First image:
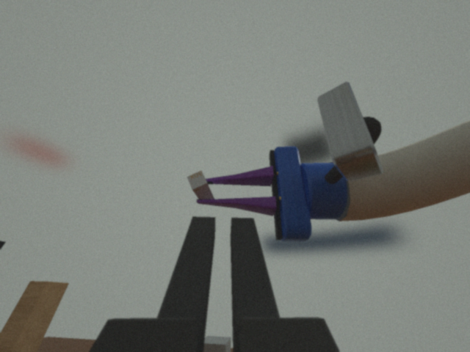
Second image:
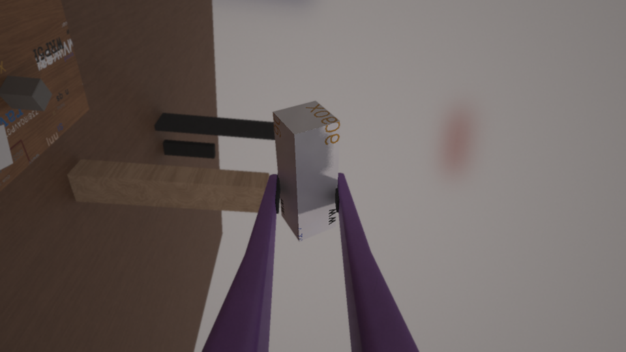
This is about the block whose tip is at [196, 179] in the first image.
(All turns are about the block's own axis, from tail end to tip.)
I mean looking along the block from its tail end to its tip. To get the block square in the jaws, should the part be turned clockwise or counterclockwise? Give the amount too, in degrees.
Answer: 27 degrees counterclockwise
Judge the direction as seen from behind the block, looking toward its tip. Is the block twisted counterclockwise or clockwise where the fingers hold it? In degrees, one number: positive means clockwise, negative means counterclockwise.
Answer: 27
